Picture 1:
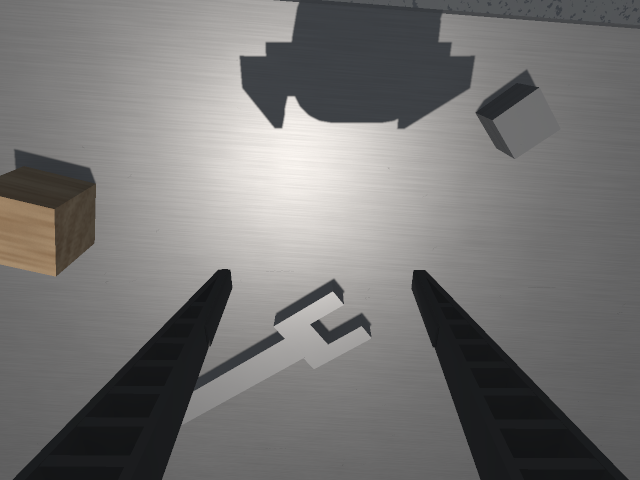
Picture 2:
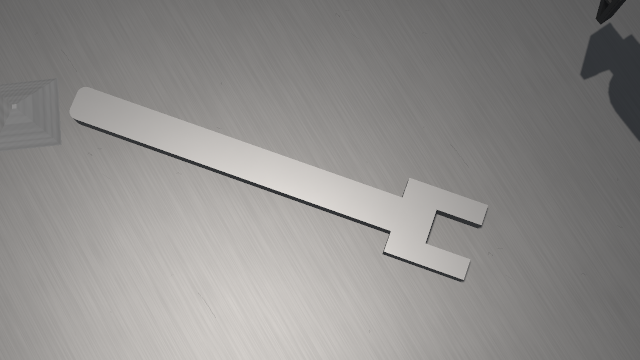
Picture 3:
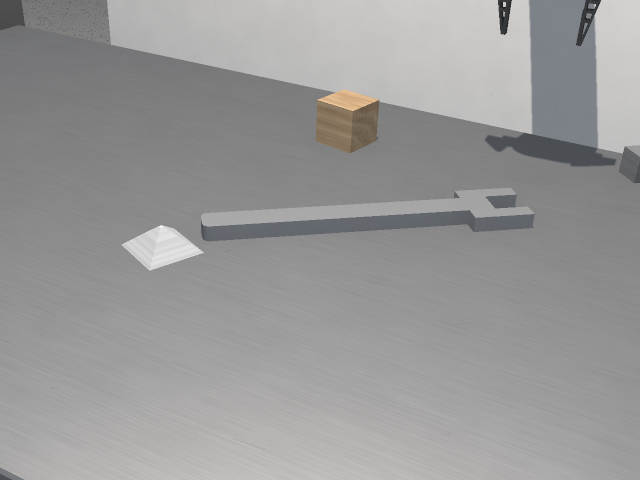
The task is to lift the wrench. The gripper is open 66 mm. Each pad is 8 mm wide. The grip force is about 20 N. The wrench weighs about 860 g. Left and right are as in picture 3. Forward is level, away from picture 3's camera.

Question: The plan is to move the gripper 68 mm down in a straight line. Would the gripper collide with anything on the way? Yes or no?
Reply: No
